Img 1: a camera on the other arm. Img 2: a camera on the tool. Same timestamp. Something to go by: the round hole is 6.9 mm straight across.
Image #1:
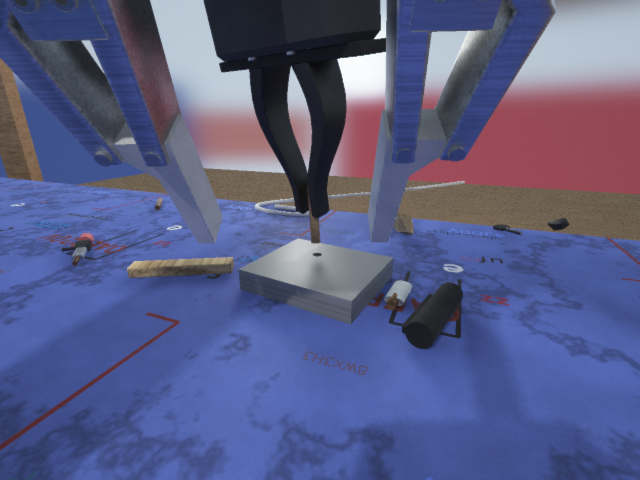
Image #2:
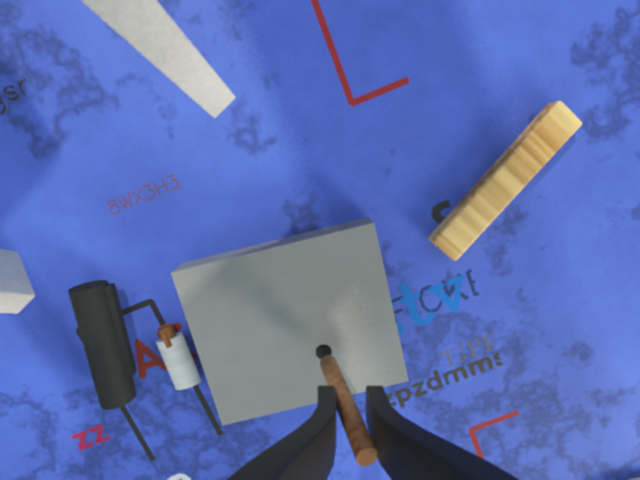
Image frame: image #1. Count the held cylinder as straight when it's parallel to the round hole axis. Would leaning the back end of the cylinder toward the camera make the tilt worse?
No
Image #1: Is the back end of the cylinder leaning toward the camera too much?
No
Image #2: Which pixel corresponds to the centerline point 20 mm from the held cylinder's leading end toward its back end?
(342, 396)
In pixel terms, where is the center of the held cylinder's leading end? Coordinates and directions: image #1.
(315, 243)
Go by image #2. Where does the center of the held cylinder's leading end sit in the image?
(328, 362)
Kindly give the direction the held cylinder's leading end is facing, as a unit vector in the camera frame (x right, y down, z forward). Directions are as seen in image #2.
[-0.22, -0.30, 0.93]
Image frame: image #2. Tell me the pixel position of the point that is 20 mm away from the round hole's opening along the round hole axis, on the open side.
(325, 378)
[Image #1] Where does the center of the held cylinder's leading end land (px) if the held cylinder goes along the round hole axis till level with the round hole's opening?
(315, 254)
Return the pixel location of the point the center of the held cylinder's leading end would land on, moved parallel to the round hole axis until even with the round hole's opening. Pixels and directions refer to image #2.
(326, 352)
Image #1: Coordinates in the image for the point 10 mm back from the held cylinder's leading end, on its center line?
(314, 229)
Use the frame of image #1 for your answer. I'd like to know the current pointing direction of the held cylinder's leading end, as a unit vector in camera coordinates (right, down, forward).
[0.07, 0.99, 0.13]
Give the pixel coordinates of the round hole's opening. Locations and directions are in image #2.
(323, 352)
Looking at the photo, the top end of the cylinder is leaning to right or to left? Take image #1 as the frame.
left
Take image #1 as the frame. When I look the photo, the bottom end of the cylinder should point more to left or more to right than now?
left
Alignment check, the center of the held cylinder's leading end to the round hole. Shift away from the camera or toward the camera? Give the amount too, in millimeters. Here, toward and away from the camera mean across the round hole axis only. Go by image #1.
toward, 1.0 mm
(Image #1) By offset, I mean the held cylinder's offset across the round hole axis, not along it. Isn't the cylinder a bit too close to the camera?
No
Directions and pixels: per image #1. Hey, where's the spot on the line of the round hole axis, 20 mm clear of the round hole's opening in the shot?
(317, 228)
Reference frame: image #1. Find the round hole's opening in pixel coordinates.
(317, 254)
